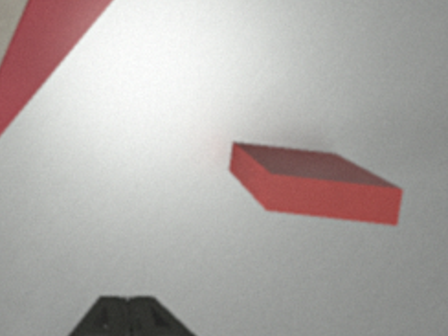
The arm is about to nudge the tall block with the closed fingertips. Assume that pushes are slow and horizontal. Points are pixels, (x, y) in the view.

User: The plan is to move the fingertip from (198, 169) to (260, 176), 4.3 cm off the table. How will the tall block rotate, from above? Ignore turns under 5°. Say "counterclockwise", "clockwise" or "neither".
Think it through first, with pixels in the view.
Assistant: In the view, it goes mostly right.
The center of mass is at (305, 178). Projected to the push's height, it's at (311, 183).
The push's line passes through the center of mass.
Pushing right, through the center of mass, slides it with almost no turn.
Answer: neither
